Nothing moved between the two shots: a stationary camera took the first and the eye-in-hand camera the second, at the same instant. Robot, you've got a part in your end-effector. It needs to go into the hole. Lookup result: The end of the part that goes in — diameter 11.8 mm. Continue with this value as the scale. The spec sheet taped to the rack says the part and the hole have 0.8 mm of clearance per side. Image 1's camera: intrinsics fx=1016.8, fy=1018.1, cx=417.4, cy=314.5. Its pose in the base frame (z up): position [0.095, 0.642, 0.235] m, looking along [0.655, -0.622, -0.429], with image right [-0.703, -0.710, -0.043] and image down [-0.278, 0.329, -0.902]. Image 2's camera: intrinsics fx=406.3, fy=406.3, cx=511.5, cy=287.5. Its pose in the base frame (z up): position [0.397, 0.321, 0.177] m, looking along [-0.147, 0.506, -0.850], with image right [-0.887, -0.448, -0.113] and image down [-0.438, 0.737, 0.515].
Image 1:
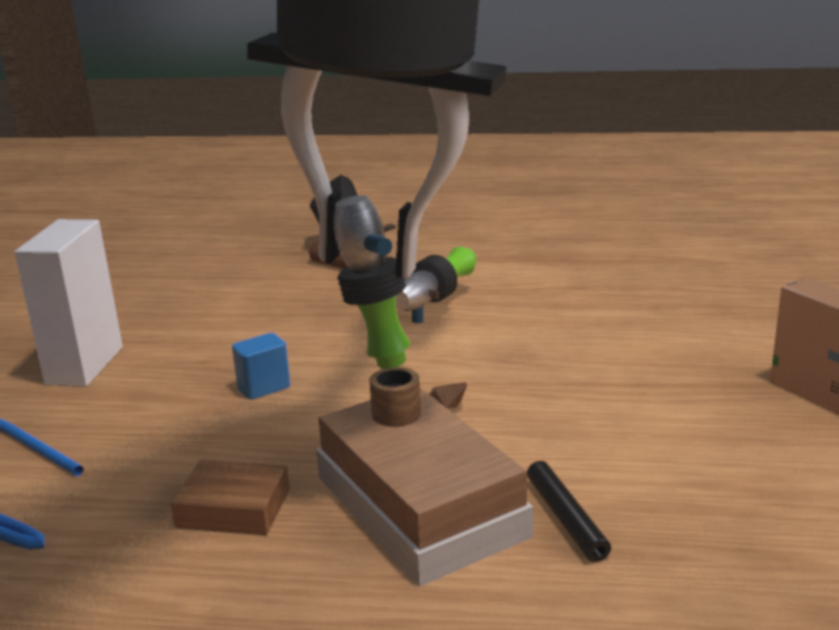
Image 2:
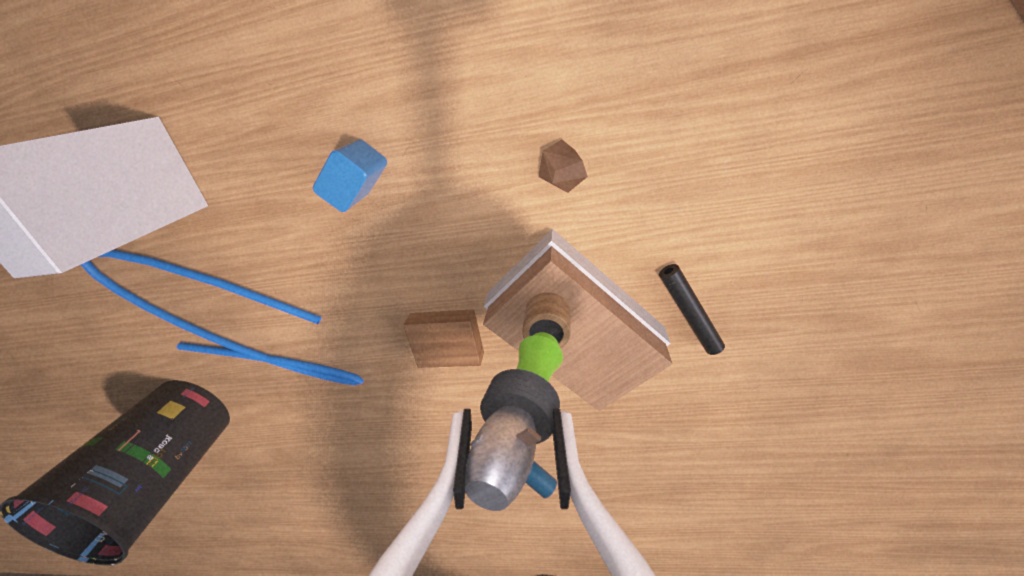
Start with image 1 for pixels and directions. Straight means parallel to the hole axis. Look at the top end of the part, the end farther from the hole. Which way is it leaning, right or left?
Left
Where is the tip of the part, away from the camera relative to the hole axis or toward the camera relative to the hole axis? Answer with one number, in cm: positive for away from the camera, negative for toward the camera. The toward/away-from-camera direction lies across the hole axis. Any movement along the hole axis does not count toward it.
0.0
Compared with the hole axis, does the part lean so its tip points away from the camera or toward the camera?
toward
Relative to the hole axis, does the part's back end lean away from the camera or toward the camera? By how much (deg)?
away, 4 degrees
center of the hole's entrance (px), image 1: (394, 378)
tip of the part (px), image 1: (392, 362)
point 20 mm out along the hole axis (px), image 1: (391, 331)
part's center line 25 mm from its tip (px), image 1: (377, 302)
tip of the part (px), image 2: (544, 344)
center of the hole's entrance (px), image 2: (546, 333)
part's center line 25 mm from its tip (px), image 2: (527, 388)
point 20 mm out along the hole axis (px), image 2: (543, 367)
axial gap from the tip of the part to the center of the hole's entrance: 0.7 cm
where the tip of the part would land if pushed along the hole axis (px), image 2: (545, 333)
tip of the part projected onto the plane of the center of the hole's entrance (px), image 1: (393, 377)
